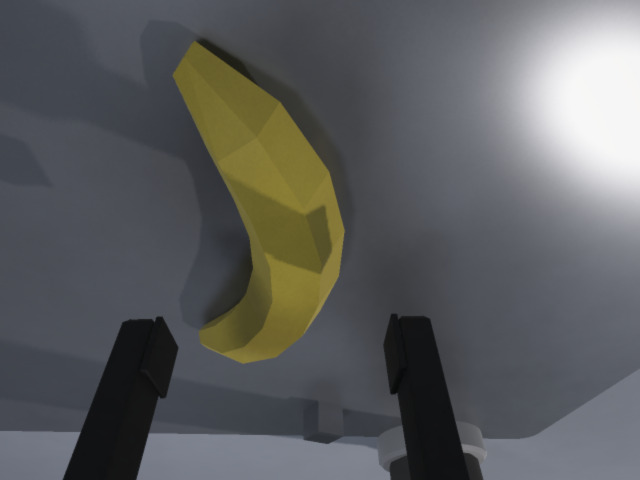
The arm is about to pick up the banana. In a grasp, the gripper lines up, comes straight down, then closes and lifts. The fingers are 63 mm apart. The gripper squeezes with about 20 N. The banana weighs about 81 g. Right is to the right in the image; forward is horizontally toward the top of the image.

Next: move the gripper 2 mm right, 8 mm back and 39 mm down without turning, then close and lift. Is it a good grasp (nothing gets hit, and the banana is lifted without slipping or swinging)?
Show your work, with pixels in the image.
Open fingertips: [208, 249] and [375, 248]
Their height above the table: 9 mm
Way in: clear.
The fingers overlap it by 20 mm from their tips.
Width at the pads: 33 mm
Once gripped, the pads press on it about 5° from head-on.
Weight: about 81 g
Center of mass: [272, 267], 8 mm horizontally from the middle of where it's gripped
The pads can hold that.
Answer: Yes
